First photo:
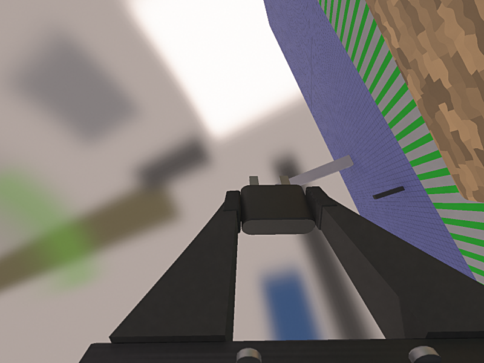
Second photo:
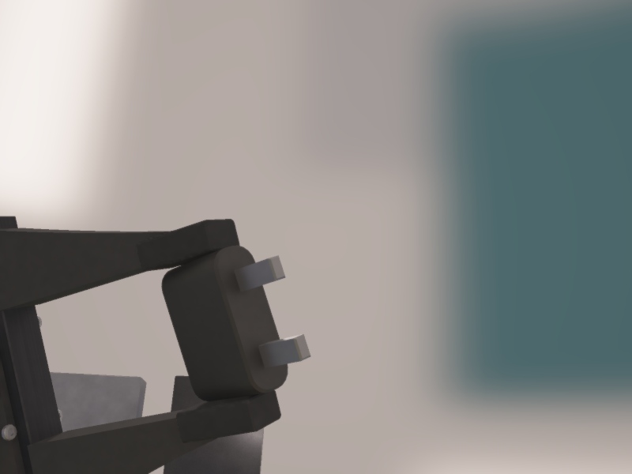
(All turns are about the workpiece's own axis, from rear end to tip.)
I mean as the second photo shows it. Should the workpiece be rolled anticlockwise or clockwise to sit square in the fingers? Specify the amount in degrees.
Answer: Clockwise, 4°
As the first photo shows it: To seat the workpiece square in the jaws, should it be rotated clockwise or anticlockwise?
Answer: Anticlockwise
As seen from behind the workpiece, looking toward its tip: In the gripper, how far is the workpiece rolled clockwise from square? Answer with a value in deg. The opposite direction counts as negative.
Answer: 4
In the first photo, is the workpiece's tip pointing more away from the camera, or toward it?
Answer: Away
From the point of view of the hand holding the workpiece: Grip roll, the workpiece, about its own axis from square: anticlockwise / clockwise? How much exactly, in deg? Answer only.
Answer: Clockwise, 4°
